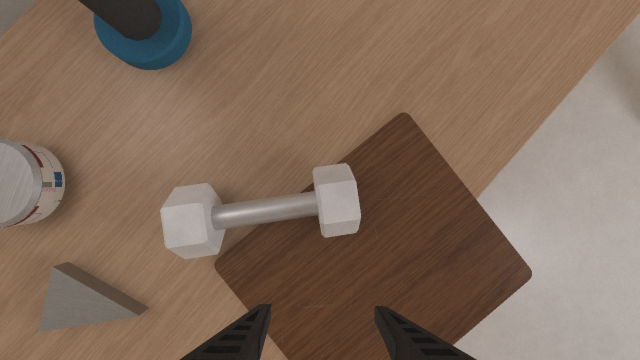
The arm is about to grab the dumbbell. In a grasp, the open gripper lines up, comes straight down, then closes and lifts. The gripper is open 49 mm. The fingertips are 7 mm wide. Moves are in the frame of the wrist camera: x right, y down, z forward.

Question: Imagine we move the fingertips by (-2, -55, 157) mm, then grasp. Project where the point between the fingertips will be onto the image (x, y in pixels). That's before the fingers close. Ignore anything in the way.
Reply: (319, 187)

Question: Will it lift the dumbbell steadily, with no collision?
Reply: No.

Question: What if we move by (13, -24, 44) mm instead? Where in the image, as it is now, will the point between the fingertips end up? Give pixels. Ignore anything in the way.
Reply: (343, 241)

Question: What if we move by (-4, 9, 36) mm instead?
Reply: (315, 300)
